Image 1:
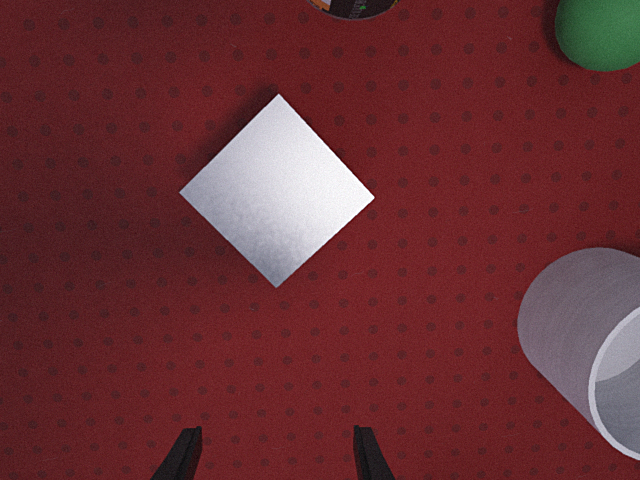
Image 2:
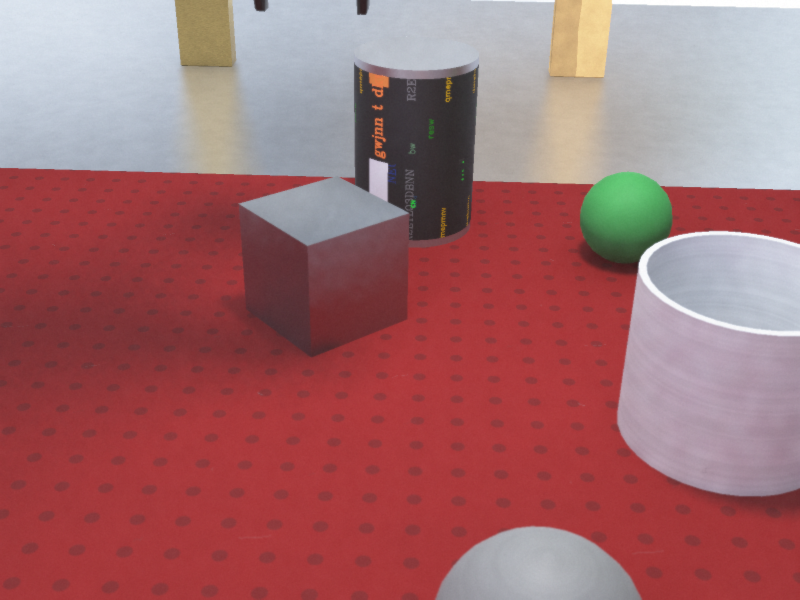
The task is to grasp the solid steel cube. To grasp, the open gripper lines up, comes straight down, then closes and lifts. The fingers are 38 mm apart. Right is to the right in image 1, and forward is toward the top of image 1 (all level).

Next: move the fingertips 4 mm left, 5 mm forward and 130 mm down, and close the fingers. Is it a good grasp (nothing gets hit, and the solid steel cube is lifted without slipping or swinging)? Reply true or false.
false

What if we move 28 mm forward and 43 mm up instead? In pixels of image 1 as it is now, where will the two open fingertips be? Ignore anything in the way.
(136, 452) and (384, 449)

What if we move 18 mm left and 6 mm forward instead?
(128, 419) and (282, 418)

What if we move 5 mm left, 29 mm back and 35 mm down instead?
(211, 449) and (325, 448)

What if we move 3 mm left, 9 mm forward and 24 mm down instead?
(205, 358) and (334, 358)

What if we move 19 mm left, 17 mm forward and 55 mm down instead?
(177, 299) and (285, 299)

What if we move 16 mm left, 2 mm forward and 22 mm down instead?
(162, 384) and (292, 384)

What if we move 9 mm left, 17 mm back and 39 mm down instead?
(201, 410) and (314, 409)
